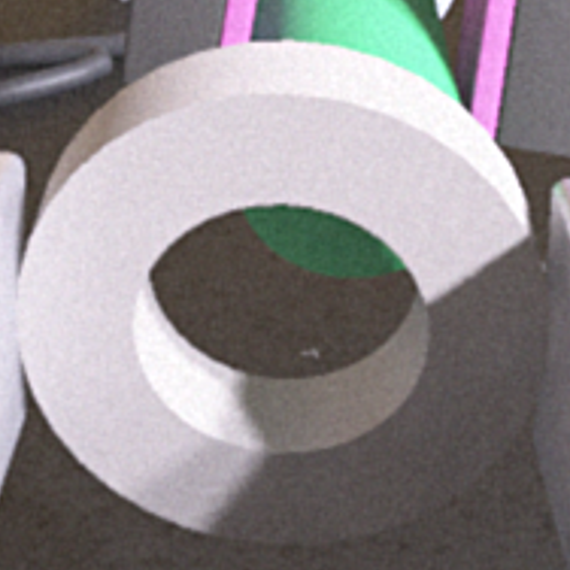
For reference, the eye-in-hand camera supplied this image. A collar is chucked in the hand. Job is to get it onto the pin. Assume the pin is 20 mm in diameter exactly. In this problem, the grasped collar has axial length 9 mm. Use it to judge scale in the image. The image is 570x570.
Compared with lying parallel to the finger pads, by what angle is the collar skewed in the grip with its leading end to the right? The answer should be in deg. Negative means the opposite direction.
0
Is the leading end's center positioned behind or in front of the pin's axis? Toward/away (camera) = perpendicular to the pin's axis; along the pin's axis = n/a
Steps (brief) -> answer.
Leading end at (283, 265), pin at (353, 176)
Gap along the axis ≈ 4.0 mm
Pushed straight on, it lands at (283, 238)
Its miss has a component of 60.9 px away from the viewer
Scale that way ≈ 10.28 px/mm
Offset = 60.9 / 10.28 = 5.9 mm
Answer: Behind
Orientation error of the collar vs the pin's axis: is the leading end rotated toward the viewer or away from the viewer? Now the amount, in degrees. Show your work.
Leading end at (283, 265)
10 mm back along its center line: (280, 340)
If it were straight, that would be at (281, 340)
The difference has a component of 0.4 px away from the viewer
At about 11.02 px/mm, that's 0.4 / 11.02 = 0.0 mm
Its tail end leans asin(0.0 / 10) = 0° that way
Answer: 0°
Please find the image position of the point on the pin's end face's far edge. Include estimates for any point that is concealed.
(354, 278)
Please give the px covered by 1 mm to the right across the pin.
11.9
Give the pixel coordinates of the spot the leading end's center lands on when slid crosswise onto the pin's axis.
(355, 202)
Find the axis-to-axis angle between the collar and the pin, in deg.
1
